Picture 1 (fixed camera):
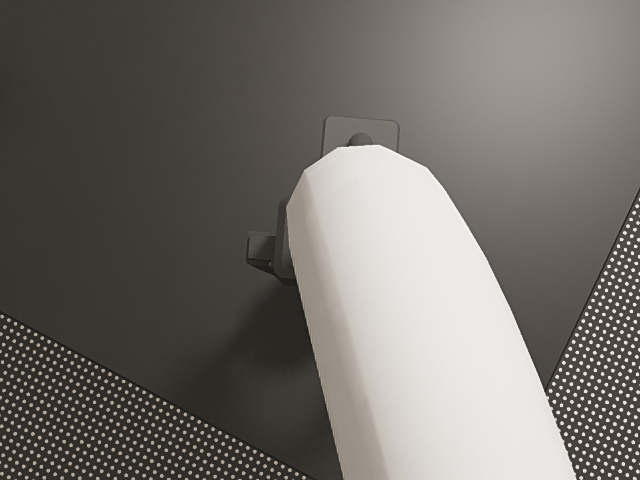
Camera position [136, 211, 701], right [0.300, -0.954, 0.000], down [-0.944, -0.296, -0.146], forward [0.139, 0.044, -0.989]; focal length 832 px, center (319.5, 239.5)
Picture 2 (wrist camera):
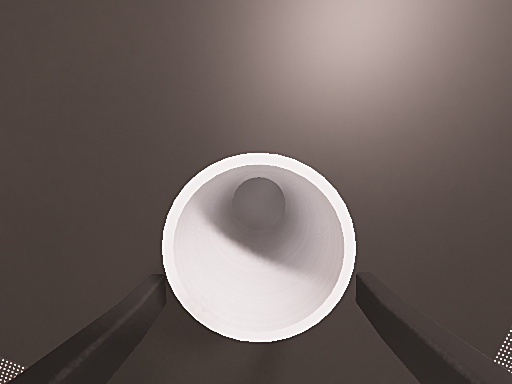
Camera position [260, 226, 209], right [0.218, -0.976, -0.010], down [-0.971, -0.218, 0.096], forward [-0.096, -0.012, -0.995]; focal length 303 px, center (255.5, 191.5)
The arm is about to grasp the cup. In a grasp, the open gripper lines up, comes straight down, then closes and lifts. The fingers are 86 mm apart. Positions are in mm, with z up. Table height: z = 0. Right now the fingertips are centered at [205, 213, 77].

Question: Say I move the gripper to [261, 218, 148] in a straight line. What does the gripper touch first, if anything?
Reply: Nothing
